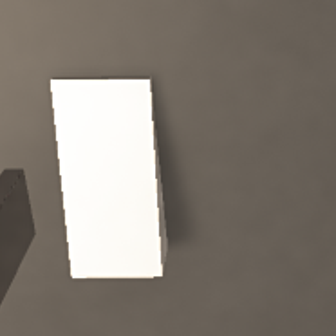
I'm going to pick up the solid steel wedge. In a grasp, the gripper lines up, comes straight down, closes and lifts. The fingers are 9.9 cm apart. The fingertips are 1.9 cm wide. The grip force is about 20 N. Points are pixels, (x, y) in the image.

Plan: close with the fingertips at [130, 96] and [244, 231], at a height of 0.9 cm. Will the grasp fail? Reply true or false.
true
